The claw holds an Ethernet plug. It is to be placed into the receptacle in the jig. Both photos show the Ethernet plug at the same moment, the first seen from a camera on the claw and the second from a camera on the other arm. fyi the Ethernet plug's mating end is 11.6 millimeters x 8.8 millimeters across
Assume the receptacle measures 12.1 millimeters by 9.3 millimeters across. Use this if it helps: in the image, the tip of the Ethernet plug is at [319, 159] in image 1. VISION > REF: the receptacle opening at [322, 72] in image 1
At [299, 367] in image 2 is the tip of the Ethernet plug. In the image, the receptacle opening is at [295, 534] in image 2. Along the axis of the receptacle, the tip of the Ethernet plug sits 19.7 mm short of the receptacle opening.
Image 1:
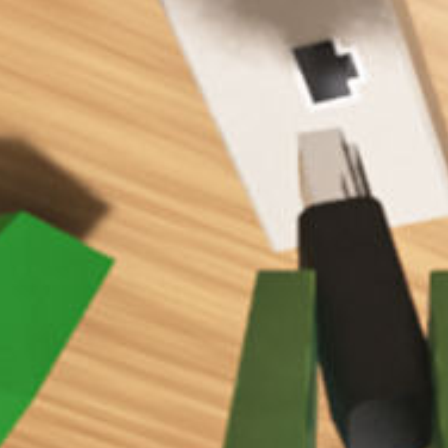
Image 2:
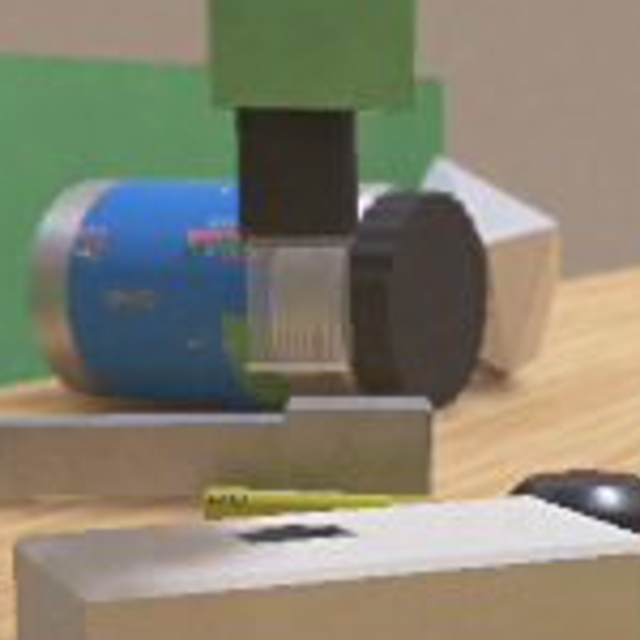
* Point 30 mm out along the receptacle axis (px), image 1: [314, 205]
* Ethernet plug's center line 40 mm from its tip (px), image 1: [381, 392]
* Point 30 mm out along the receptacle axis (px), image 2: [291, 279]
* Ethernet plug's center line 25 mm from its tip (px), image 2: [296, 156]
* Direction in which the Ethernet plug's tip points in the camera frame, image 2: [0.02, 1.00, -0.07]
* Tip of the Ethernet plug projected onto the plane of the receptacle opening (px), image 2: [302, 533]
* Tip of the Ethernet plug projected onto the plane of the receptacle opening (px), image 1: [324, 76]
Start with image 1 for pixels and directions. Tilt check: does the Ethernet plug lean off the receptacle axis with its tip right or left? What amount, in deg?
Left, 13°
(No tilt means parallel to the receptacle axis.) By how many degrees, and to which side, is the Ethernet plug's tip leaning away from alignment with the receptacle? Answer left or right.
13 degrees, left
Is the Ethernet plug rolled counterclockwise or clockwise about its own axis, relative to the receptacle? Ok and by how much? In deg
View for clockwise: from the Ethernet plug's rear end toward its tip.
Clockwise, 16°
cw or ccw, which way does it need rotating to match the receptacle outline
ccw
